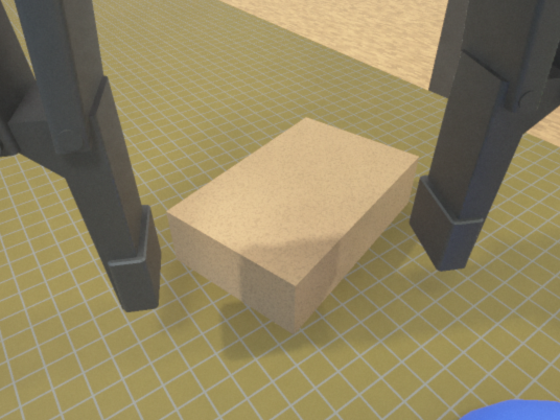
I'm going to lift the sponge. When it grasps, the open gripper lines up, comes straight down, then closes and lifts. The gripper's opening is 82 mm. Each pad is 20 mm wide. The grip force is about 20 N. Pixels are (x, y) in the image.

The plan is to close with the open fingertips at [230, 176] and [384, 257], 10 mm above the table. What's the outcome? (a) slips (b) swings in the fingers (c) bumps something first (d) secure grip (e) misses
d
